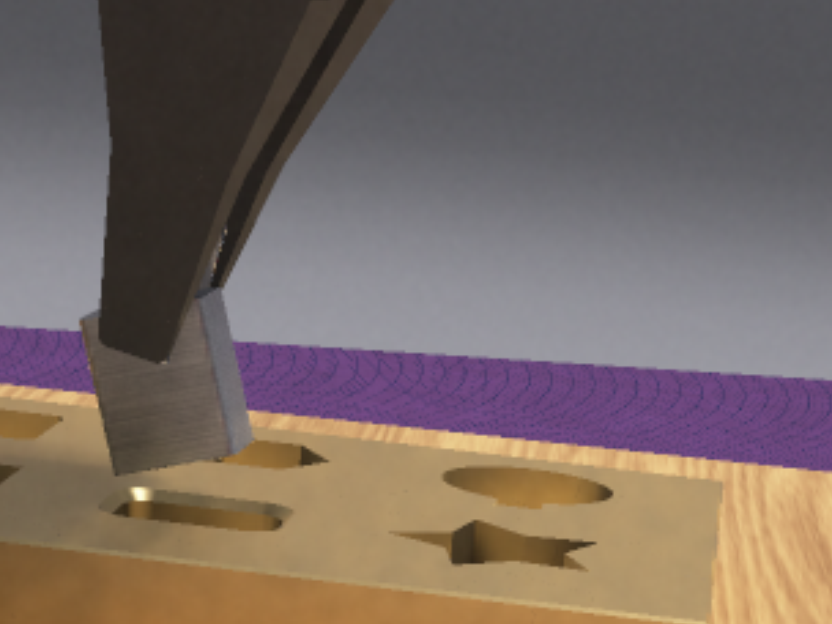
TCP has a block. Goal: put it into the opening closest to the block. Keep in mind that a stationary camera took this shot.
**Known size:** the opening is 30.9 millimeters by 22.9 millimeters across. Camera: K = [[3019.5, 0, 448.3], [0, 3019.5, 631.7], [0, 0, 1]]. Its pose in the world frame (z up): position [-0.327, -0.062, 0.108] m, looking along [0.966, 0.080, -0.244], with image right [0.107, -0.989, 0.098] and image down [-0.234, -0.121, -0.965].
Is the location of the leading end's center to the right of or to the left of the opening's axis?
left

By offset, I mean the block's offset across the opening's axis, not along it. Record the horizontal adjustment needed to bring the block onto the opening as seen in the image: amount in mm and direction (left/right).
3 mm right

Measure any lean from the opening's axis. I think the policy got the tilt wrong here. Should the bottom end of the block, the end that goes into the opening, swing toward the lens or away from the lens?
away

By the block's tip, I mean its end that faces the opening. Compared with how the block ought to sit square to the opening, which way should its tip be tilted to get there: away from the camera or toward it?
Away from the camera

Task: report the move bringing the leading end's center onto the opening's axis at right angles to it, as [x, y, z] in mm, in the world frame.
[-3.1, -3.7, 0.0]

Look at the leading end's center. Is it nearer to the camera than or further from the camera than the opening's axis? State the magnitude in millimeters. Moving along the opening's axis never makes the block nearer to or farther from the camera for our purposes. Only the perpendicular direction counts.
Unclear from this view: probably between 1 mm nearer and 10 mm further. A closer look or another angle would help.

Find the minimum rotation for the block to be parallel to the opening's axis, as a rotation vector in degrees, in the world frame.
[17, 0, 0]

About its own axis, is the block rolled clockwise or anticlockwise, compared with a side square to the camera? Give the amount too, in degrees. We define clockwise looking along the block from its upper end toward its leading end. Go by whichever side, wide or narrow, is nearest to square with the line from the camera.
clockwise, 16°

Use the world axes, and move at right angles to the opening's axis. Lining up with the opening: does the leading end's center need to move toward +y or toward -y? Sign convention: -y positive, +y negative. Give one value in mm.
+4

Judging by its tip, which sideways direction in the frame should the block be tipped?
Left

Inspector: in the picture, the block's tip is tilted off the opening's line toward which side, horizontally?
Right
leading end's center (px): (184, 457)
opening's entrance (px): (197, 509)
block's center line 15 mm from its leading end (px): (167, 379)
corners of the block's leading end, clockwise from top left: (111, 476), (134, 459), (256, 438), (236, 455)
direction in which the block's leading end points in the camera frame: [0.20, 0.96, 0.21]
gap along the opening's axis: 9 mm
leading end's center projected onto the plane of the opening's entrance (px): (181, 503)
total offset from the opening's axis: 5 mm
